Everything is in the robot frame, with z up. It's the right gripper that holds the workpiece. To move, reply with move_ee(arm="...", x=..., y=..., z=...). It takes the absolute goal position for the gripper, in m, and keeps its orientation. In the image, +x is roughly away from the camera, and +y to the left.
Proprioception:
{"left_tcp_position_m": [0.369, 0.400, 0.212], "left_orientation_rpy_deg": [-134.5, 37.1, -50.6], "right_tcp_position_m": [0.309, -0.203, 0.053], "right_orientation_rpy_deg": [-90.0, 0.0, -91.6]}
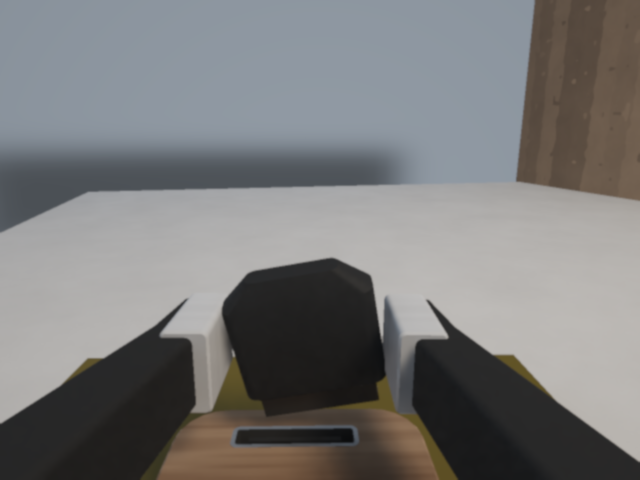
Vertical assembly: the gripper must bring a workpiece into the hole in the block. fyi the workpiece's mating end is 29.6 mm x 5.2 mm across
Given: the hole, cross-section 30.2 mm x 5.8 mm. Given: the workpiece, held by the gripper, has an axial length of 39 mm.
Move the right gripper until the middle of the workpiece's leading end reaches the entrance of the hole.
move_ee(arm="right", x=0.305, y=-0.196, z=0.046)
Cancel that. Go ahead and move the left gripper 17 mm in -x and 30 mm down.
move_ee(arm="left", x=0.352, y=0.400, z=0.182)
